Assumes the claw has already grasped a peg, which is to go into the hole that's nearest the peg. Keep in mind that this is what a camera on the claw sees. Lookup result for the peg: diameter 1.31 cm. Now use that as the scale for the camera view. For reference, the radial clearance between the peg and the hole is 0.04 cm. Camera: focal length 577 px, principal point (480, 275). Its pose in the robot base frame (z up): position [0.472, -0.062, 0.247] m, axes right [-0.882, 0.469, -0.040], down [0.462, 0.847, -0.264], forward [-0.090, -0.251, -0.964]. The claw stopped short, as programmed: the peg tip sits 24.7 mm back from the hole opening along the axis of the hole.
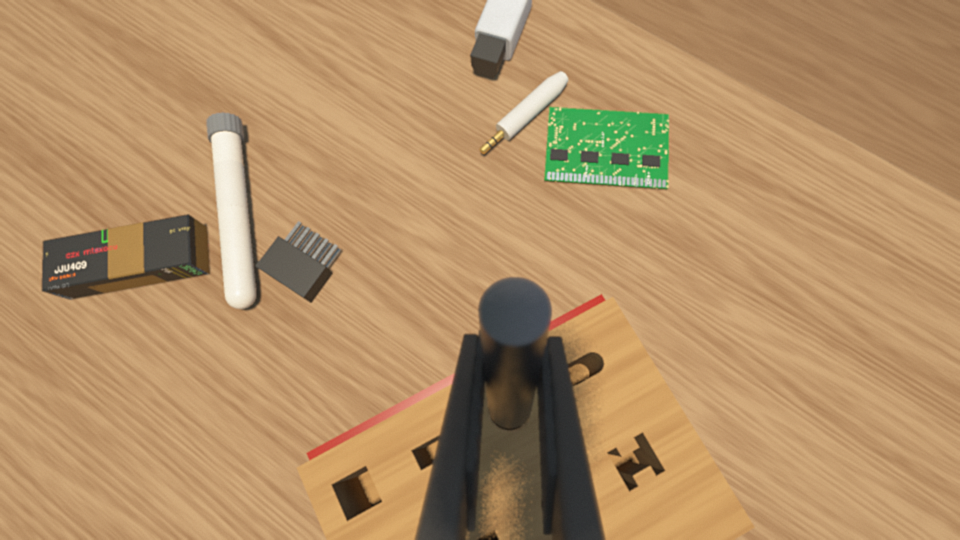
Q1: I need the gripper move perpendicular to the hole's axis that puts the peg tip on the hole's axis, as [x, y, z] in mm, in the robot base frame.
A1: [0.0, 0.0, 0.0]
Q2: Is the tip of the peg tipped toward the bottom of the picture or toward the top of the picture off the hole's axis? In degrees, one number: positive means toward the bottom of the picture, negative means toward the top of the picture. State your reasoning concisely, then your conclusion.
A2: Tip at (509, 406)
50 mm back along its center line: (512, 354)
If it were straight, that would be at (511, 395)
The difference has a component of 41.0 px toward the top of the picture
At about 4.68 px/mm, that's 41.0 / 4.68 = 8.8 mm
Its tail end leans asin(8.8 / 50) = 10° that way, so its tip points toward the bottom of the picture
=> 10
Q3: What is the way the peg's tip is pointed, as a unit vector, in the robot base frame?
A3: [0.09, 0.15, -0.98]
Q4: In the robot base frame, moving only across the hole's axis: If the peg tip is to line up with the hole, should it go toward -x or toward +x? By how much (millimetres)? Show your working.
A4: Move to the right ≈ 0.0 mm, along [-0.88, 0.47, 0.00]
Move toward the bottom of the picture ≈ 0.0 mm, along [0.47, 0.88, 0.00]
x: 0.0 × -0.88 + 0.0 × 0.47 = 0.0 mm
=> 0.0 mm
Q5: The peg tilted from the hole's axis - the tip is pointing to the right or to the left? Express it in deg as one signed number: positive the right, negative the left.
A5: 0
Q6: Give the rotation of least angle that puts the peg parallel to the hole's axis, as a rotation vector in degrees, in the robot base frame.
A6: [-9, 5, 0]
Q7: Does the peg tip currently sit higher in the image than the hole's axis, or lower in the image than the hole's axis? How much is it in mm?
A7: 0.0 mm
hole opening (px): (509, 409)
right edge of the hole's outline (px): (529, 409)
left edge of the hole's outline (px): (488, 409)
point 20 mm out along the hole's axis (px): (509, 406)
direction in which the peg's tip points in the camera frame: [0.03, 0.43, 0.90]
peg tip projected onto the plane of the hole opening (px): (509, 409)
